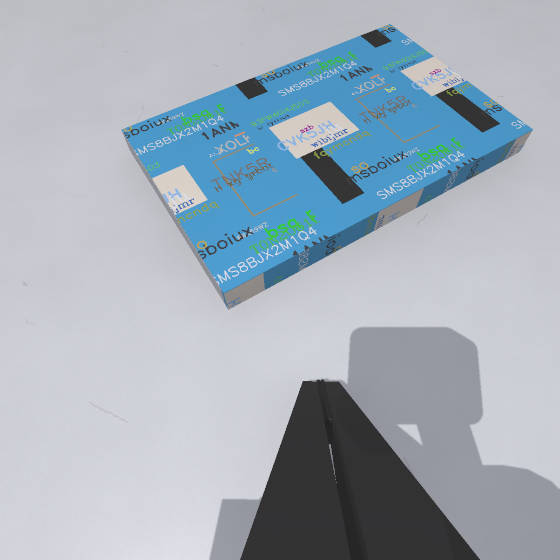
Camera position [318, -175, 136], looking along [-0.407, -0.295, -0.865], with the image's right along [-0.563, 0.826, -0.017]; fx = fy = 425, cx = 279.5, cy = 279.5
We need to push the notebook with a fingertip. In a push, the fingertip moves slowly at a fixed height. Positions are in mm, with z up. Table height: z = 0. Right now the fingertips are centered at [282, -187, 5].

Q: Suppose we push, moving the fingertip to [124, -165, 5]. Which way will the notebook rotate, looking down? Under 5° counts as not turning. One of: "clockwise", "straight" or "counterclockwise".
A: straight

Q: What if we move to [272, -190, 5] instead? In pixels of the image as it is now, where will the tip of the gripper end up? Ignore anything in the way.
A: [326, 359]
